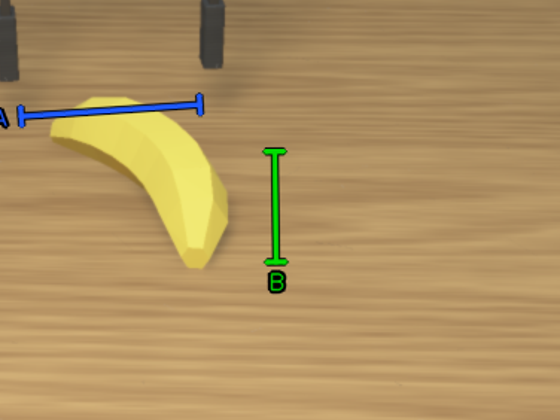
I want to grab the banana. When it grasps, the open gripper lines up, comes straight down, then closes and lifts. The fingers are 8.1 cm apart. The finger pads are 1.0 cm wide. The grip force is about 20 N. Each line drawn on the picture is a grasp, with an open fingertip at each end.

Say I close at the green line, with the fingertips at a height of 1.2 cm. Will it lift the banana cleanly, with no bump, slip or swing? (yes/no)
no
